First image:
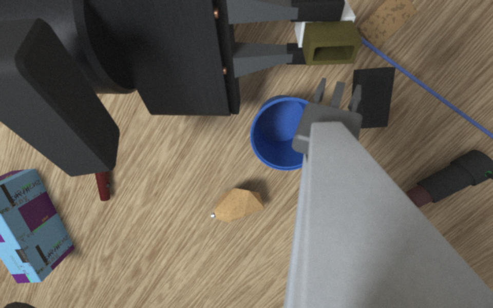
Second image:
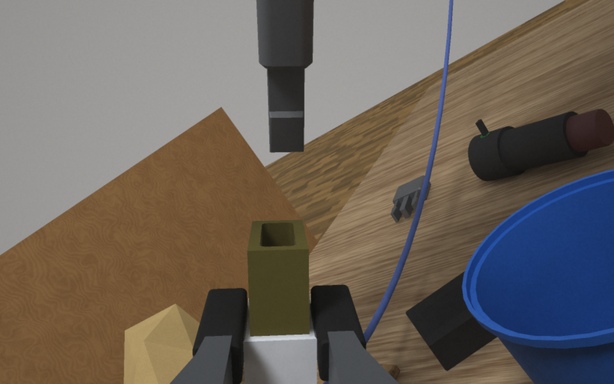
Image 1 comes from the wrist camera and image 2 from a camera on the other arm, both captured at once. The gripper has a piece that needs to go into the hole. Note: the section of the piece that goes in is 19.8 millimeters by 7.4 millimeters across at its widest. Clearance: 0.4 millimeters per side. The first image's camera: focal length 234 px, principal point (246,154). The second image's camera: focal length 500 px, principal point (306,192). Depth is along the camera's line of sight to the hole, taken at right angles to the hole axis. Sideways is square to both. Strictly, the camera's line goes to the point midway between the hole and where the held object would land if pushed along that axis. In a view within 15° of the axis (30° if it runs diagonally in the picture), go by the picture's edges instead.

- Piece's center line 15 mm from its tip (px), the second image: (284,70)
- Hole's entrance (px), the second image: (277,233)
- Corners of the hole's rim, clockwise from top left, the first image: (315,47), (355,45), (350,59), (312,61)

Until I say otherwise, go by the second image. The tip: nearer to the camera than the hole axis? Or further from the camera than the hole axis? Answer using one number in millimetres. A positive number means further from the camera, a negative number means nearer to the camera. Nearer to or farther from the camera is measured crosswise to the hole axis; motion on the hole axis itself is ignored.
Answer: -1.5
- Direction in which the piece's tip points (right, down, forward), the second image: [-0.01, 0.83, 0.55]
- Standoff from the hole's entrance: 24.4 mm

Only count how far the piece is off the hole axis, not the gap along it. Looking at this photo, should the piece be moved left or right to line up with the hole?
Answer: It should be moved left.

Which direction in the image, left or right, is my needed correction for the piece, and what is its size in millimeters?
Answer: Left, 2.4 mm
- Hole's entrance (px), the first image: (333,53)
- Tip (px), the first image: (339,87)
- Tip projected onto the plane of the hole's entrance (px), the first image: (329,57)

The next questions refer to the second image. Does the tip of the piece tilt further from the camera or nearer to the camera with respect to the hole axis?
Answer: Further

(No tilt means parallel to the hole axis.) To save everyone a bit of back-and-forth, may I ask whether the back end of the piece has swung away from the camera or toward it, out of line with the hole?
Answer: Toward
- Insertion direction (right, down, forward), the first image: [0.00, -0.82, 0.57]
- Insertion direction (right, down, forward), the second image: [0.01, 0.98, 0.20]
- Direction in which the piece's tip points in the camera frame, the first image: [0.38, -0.77, 0.51]
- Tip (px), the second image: (285,133)
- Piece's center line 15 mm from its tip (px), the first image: (333,108)
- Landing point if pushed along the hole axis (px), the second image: (287,235)
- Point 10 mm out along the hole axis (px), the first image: (337,64)

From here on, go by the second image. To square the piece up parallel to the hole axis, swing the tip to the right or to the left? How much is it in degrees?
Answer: 0.1 degrees right
